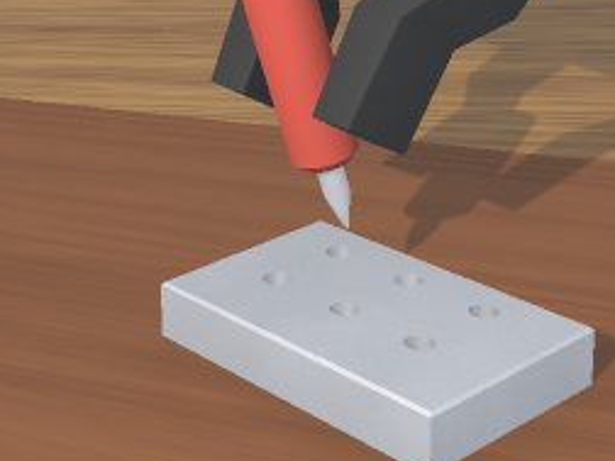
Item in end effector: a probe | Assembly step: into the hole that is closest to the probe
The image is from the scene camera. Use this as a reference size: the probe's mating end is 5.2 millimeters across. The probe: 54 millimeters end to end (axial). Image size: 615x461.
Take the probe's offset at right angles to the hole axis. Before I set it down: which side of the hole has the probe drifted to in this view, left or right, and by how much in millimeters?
Right, 1 millimeter
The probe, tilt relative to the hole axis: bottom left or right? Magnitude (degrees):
15° right
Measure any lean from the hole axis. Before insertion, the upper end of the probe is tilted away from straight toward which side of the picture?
Left
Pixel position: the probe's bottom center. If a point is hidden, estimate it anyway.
(347, 227)
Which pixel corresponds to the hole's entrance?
(340, 252)
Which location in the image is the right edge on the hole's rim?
(354, 252)
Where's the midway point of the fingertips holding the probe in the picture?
(306, 117)
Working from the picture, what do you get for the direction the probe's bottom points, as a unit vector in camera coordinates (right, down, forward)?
[0.31, 0.91, 0.27]
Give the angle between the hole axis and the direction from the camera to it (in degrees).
65
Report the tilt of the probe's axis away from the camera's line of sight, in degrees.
65
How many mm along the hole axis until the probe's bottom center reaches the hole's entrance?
5 mm
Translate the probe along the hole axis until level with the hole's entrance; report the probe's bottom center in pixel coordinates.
(347, 250)
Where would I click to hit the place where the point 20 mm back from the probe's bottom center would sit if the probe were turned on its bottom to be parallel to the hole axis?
(347, 133)
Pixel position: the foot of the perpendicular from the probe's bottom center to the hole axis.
(340, 228)
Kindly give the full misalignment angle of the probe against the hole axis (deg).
15
